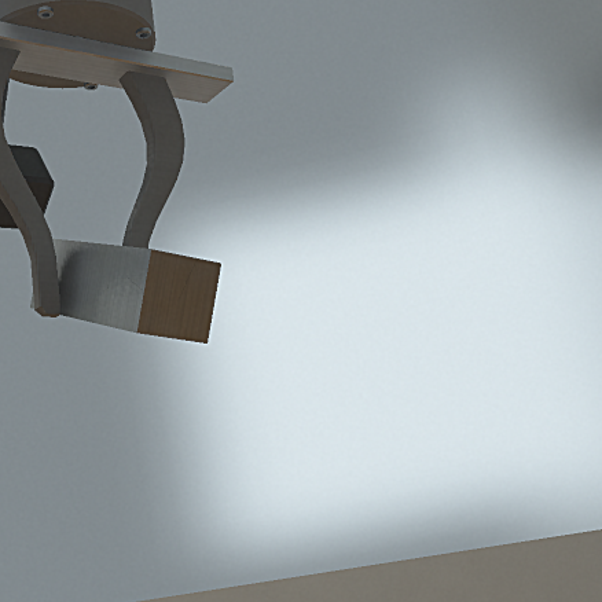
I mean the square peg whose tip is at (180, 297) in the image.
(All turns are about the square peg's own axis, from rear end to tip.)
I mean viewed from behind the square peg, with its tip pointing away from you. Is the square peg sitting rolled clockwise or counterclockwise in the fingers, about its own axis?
Counterclockwise

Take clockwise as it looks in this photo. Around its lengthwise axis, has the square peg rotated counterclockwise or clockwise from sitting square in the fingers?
Clockwise
